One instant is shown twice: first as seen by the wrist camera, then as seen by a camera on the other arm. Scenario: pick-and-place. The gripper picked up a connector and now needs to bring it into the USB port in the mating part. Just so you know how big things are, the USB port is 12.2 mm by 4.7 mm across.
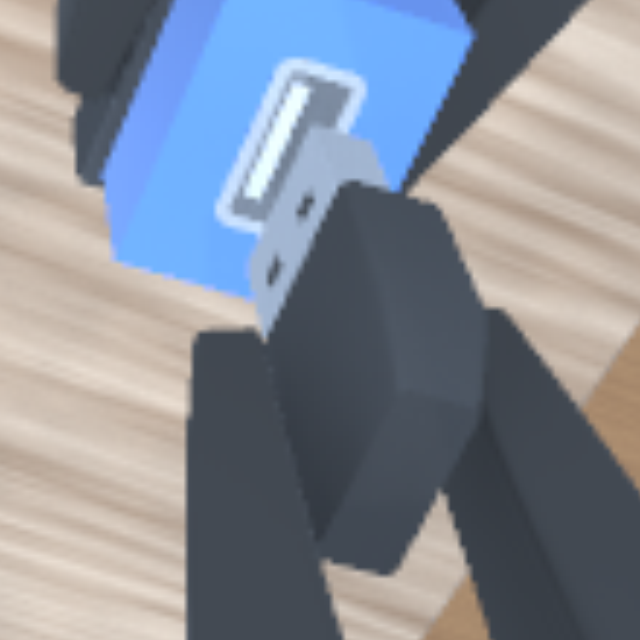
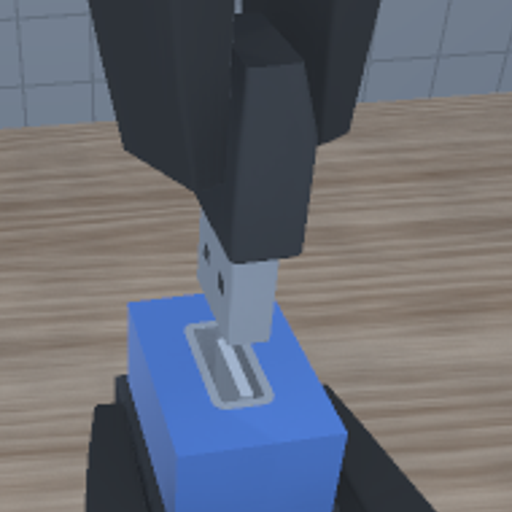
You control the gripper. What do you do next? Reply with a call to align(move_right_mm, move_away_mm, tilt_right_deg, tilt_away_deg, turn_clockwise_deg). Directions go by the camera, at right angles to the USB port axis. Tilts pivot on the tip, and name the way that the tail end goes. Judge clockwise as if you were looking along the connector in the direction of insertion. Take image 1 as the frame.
align(-0.1, 0.0, 0, 0, 0)
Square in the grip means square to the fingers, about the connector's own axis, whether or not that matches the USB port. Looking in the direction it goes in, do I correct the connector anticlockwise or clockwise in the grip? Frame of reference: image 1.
anticlockwise
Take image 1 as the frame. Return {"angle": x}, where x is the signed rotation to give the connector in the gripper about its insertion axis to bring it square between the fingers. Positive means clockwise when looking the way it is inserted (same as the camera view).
{"angle": -22.3}
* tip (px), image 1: (307, 204)
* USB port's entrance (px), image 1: (289, 151)
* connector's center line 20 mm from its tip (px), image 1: (362, 376)
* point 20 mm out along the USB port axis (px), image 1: (338, 305)
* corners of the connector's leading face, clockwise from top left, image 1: (311, 121), (372, 139), (303, 284), (244, 267)
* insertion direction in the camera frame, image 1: [-0.04, -0.44, 0.90]
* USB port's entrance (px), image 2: (227, 361)
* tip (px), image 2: (231, 308)
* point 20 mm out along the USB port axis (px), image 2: (239, 211)
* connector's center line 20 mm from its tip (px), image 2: (245, 142)
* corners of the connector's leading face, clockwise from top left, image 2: (196, 278), (235, 273), (270, 342), (227, 348)
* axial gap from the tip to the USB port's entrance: 7.7 mm
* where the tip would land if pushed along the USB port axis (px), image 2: (227, 362)
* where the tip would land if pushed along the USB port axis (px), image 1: (290, 150)
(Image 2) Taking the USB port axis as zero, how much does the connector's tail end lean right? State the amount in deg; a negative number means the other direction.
+0.1
